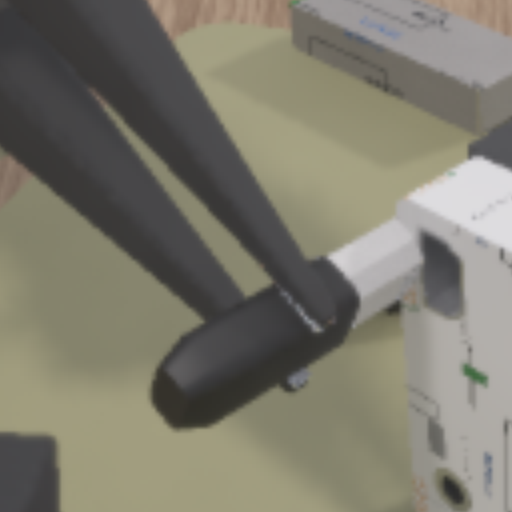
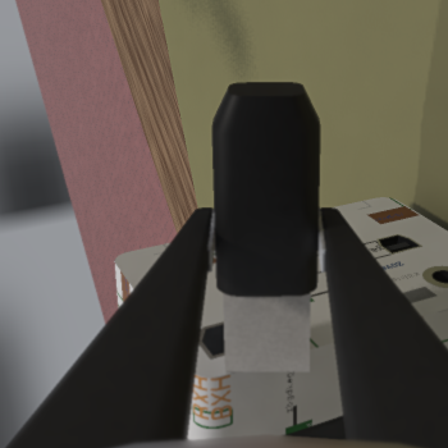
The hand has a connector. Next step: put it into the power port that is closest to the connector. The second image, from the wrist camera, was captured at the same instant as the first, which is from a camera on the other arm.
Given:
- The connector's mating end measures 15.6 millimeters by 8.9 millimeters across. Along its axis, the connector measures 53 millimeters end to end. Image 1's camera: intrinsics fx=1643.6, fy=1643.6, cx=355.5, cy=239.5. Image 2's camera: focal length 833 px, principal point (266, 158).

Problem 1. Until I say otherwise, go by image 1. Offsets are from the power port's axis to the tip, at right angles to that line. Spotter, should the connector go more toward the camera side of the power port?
Yes
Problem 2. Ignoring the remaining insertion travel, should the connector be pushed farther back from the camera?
No.
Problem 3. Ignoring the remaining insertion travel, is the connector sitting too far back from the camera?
Yes.
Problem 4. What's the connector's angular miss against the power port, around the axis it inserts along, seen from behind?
26.7 degrees clockwise
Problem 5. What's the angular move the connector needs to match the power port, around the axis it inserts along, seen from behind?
26.7 degrees counterclockwise
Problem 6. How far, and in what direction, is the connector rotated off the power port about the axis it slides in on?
26.7 degrees clockwise
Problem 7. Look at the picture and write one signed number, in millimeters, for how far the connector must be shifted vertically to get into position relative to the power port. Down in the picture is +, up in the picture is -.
+7 mm
